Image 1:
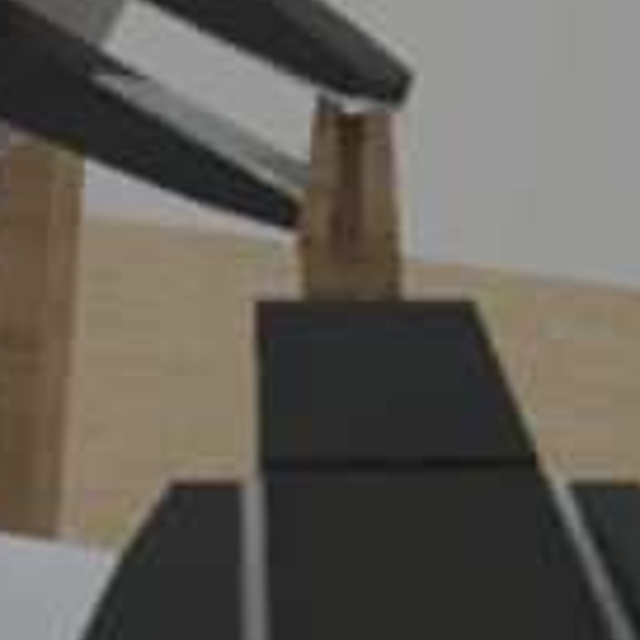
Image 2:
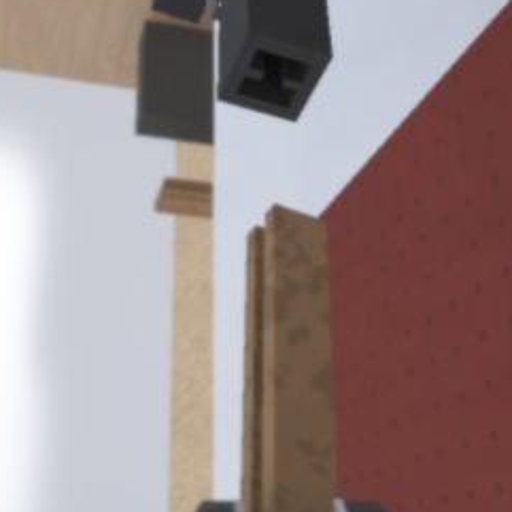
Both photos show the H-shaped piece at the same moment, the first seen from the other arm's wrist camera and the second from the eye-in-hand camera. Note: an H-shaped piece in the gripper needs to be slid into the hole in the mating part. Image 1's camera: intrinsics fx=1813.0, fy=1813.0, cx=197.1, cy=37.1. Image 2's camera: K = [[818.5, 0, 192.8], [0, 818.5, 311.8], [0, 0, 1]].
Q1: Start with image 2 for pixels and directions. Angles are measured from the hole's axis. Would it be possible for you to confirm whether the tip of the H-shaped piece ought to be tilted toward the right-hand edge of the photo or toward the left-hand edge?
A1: It ought to be tilted toward the left-hand edge.
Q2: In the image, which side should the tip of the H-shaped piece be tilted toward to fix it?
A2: Left
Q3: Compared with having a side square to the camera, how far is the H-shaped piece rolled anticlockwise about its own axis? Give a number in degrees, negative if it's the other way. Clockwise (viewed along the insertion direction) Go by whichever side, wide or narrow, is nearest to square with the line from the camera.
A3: -30
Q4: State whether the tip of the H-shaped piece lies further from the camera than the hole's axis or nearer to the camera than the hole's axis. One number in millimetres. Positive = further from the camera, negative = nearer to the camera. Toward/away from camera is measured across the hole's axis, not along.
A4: 1.5
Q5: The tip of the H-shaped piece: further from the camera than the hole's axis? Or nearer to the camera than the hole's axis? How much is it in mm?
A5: 1.5 mm further
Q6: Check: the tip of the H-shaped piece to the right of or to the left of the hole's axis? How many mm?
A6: 0.8 mm right
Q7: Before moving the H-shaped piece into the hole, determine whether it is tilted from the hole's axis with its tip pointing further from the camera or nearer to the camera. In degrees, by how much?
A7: 4 degrees nearer
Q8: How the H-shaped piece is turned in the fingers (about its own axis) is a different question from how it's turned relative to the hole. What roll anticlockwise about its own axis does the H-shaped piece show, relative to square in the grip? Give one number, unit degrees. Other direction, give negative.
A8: -26
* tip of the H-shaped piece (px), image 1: (350, 282)
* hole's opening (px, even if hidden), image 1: (363, 402)
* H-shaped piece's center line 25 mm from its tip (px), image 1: (353, 195)
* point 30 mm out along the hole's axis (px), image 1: (335, 254)
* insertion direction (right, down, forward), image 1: [-0.02, 0.17, -0.98]
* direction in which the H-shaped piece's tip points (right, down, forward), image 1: [-0.09, 0.17, -0.98]
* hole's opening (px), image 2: (273, 79)
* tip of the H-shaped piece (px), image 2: (285, 227)
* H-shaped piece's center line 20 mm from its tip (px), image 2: (286, 368)
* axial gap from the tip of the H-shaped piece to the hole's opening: 27.1 mm
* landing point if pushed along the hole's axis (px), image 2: (279, 87)
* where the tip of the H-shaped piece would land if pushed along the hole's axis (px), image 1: (380, 423)
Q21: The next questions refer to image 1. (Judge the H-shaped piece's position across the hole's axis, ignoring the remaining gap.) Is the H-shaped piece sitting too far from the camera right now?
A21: Yes
